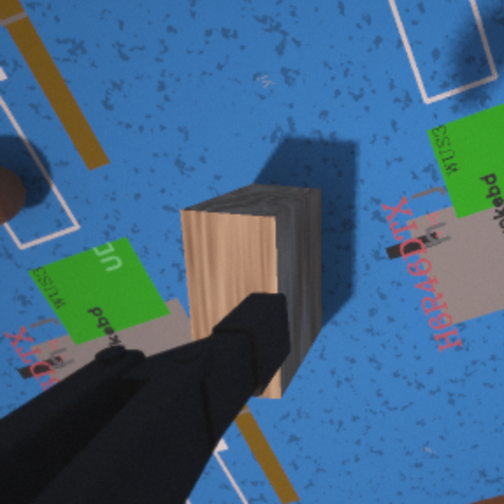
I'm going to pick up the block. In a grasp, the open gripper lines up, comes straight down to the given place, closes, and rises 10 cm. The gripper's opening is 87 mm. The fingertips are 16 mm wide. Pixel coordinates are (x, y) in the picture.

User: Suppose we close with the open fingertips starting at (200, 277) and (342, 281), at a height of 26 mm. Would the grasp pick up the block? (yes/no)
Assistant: yes
